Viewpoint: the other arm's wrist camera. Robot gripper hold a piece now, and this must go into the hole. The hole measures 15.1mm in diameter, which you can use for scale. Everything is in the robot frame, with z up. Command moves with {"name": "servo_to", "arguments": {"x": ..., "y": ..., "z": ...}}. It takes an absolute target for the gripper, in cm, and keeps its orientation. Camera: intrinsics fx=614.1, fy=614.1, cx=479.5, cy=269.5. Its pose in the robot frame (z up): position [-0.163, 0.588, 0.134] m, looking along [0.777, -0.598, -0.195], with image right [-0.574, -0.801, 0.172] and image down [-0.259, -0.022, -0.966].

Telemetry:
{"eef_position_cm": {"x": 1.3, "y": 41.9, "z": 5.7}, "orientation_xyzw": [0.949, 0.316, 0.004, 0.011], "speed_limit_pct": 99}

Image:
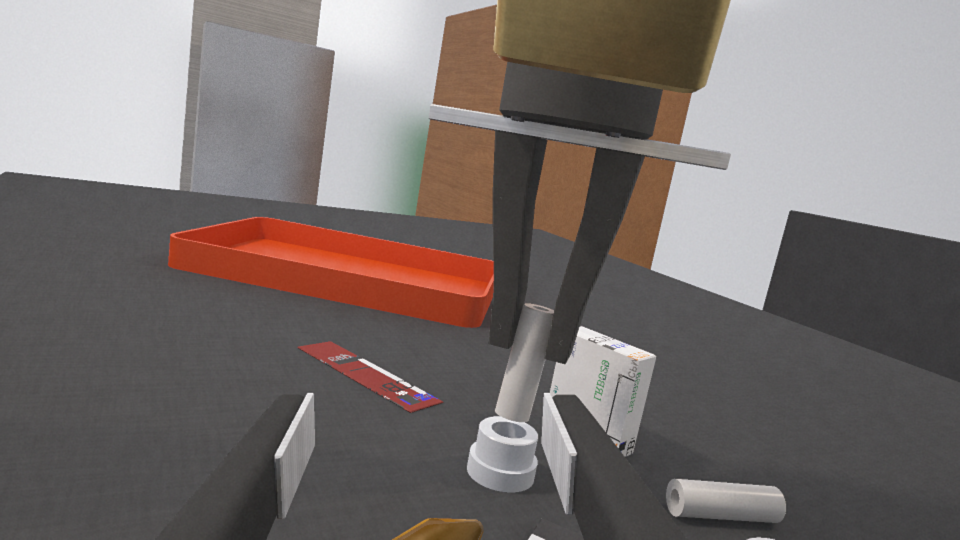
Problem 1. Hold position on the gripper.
{"name": "servo_to", "arguments": {"x": 1.3, "y": 41.9, "z": 5.7}}
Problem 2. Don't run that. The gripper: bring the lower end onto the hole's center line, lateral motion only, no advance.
{"name": "servo_to", "arguments": {"x": 1.3, "y": 41.9, "z": 5.7}}
